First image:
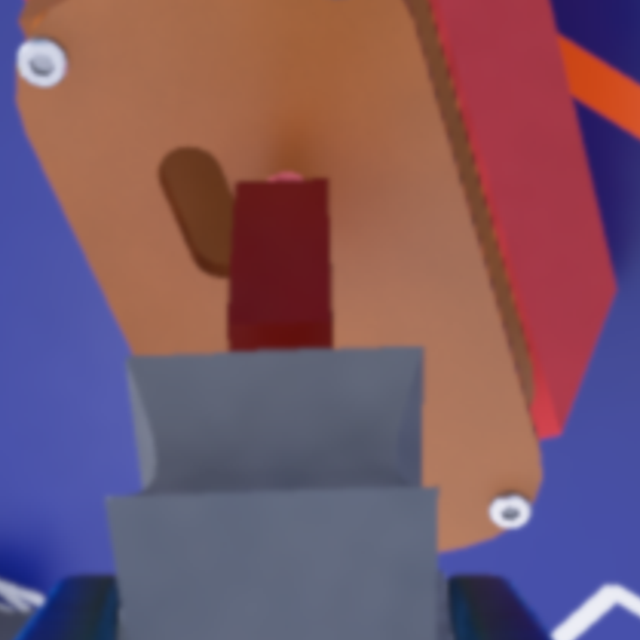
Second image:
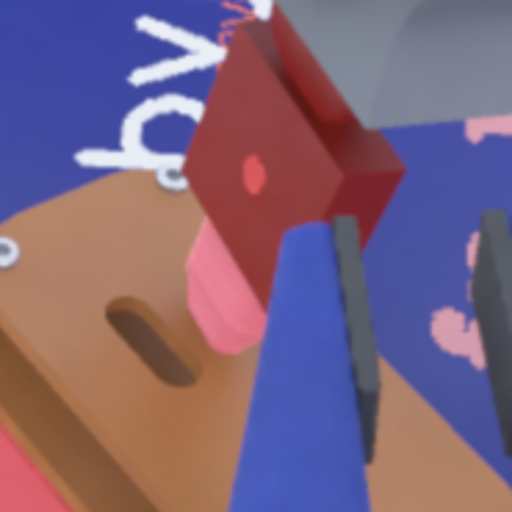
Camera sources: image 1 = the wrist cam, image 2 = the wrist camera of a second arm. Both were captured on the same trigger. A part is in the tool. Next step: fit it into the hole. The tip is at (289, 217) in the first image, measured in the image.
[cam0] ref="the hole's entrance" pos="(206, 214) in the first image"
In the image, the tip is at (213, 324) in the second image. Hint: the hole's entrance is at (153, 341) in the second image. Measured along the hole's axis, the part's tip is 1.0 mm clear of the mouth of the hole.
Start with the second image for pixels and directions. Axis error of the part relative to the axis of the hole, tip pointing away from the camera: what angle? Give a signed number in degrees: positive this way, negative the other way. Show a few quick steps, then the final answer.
Tip at (213, 324)
50 mm back along its center line: (345, 38)
If it were straight, that would be at (330, 48)
The difference has a component of 14.9 px away from the camera
At about 5.25 px/mm, that's 14.9 / 5.25 = 2.8 mm
Its back end leans asin(2.8 / 50) = 3° that way, so its tip points towards the camera
Final answer: -3
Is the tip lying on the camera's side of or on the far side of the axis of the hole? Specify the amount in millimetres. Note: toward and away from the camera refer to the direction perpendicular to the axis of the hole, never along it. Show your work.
The second image: tip at (213, 324), hole at (153, 341)
The first image: tip at (289, 217), hole at (206, 214)
Let g be the gap along the axis, d the offset away from the second image's camera, and s the offset to the right in the second image
s ≈ 6.9 mm
In the second image it looks 5.1 mm out along the axis: 0.66 g + 0.75 d - 0.02 s = 5.1
In the first image it looks -1.4 mm out along the axis: 0.53 g - 0.75 d + 0.4 s = -1.4
Solving: g = 0.9 mm, d = 6.2 mm
Final answer: 6.2 mm to the far side
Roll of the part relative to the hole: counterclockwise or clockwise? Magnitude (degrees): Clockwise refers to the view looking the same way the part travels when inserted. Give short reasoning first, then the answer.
Across its tip, its midline runs from (199, 327) to (227, 322)
Matched to the hole, that would run from (202, 330) to (225, 319)
So it's rolled about 16° clockwise
Final answer: 16° clockwise
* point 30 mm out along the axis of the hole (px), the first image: (176, 376)
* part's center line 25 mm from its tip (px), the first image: (287, 345)
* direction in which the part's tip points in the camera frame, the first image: [0.01, -0.65, 0.76]
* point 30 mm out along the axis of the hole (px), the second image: (211, 188)
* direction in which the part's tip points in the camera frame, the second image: [-0.27, 0.64, 0.72]
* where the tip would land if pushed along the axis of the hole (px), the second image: (212, 329)
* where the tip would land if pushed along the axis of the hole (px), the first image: (289, 213)
